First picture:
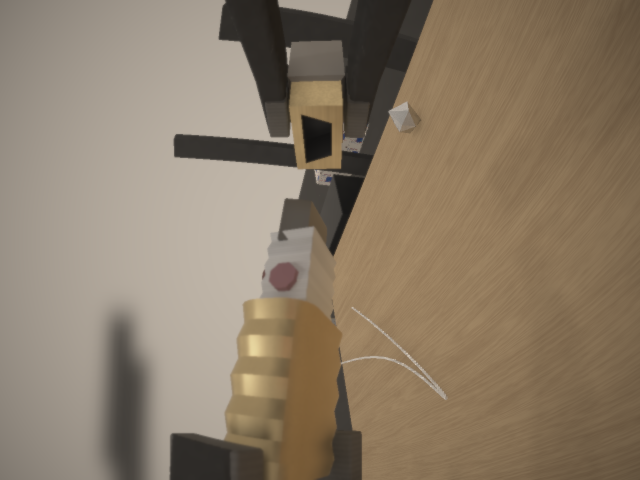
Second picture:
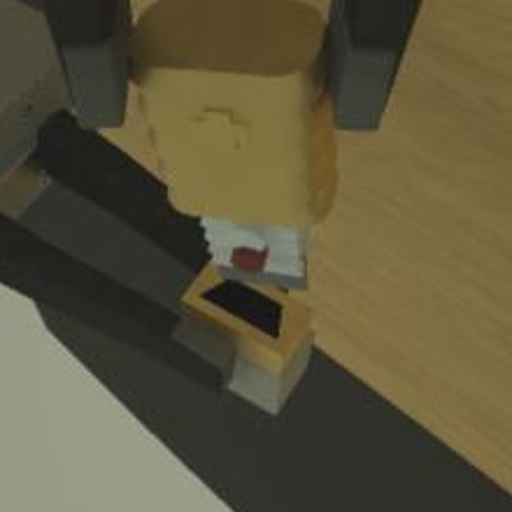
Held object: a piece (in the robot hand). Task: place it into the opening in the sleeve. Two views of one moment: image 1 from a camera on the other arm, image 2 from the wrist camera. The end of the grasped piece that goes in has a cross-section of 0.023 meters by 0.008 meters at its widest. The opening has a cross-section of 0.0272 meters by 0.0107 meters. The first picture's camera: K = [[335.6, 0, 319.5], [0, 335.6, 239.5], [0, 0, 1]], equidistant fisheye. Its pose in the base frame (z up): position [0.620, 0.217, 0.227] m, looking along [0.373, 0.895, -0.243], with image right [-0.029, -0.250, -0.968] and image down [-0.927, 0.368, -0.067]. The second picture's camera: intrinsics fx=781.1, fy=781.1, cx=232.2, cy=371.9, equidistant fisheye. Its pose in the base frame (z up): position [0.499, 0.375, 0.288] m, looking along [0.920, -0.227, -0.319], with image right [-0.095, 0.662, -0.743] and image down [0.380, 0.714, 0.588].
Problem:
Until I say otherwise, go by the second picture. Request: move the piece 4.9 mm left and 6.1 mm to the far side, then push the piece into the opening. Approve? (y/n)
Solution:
No. Swing the piece's rear end 7.8° right, pivoting on its tip. Twist it 18.0° clockwise, as seen from its rear end. Then make that move, and guide it straight in.
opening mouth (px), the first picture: [317, 140]
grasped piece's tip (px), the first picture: [309, 216]
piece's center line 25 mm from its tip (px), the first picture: [301, 281]
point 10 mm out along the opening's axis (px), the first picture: [317, 160]
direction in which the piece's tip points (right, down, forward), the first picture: [0.08, -0.84, 0.54]
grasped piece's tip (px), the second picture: [268, 272]
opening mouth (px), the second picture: [247, 304]
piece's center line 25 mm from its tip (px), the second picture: [258, 216]
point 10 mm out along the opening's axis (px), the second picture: [248, 286]
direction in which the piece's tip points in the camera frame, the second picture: [0.13, 0.39, 0.91]
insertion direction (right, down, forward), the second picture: [-0.01, 0.40, 0.92]
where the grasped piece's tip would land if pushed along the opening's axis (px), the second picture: [262, 323]
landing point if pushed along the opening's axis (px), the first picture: [310, 153]

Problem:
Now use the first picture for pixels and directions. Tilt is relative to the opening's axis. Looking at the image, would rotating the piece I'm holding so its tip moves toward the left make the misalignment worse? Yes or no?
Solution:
No
